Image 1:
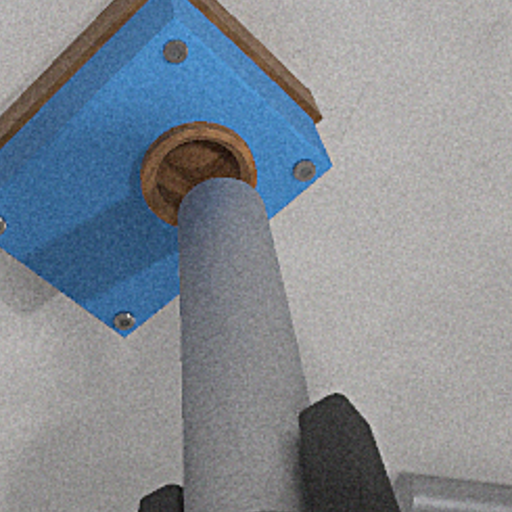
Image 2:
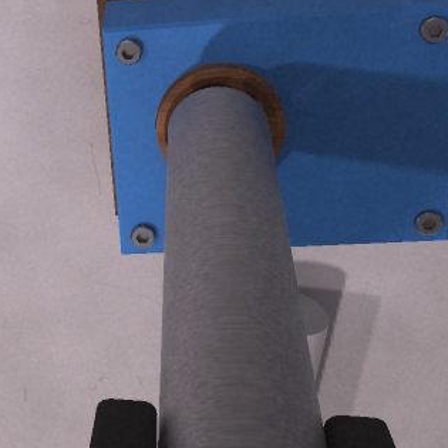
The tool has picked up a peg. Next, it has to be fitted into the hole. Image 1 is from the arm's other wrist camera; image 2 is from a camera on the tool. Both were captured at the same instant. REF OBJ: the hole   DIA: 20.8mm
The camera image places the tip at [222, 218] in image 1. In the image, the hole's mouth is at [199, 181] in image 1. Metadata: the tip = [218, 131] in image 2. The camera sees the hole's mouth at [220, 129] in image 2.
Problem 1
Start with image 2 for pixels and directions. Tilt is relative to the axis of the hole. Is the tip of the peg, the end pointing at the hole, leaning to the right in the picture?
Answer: Yes
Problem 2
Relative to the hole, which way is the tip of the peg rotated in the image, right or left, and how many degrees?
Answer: Right, 4 degrees
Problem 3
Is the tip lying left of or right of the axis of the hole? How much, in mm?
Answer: left, 0.7 mm
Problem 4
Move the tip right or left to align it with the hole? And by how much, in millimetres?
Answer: right, 0.7 mm
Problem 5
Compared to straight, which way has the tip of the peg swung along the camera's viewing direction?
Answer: Toward the camera
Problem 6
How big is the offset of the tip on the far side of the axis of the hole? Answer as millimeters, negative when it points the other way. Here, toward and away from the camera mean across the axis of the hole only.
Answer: -4.6
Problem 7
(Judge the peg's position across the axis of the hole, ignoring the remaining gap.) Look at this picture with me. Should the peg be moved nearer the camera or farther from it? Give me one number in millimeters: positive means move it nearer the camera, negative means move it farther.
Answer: -4.6 mm
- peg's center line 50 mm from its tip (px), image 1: [238, 341]
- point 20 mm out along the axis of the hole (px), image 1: [207, 227]
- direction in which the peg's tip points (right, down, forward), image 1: [0.09, -0.40, 0.91]
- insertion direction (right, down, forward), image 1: [0.03, -0.50, 0.86]
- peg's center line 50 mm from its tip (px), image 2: [228, 275]
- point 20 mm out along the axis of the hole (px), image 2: [228, 164]
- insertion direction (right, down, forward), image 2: [0.10, -0.33, 0.94]
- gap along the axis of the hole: 13.1 mm
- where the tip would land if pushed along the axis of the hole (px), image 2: [213, 111]
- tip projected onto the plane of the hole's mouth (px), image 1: [216, 189]
